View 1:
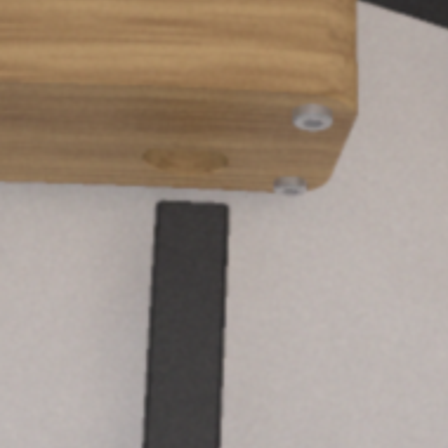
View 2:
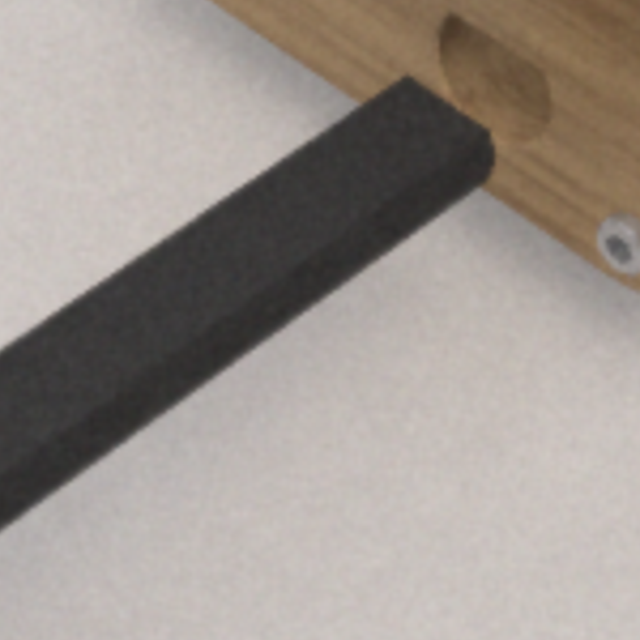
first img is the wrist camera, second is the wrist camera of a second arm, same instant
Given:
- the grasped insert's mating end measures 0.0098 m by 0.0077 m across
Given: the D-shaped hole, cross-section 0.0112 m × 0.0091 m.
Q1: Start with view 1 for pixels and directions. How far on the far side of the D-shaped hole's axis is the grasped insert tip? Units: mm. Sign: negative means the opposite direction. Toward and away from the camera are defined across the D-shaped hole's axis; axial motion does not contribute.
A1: 0
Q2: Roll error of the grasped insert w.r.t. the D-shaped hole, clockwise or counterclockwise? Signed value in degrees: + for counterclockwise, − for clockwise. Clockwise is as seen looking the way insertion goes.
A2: 0
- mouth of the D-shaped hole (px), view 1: (185, 160)
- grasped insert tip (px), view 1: (192, 208)
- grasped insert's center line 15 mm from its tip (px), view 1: (187, 320)
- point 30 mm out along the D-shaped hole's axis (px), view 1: (174, 387)
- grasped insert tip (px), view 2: (444, 129)
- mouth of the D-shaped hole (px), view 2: (491, 79)
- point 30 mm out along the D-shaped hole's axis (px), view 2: (199, 283)
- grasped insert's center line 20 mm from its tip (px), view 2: (248, 266)
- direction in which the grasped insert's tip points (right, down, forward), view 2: [0.73, -0.52, 0.45]
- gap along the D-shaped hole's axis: 7 mm
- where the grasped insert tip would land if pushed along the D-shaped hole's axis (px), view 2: (504, 87)
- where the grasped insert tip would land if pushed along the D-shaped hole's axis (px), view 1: (194, 161)
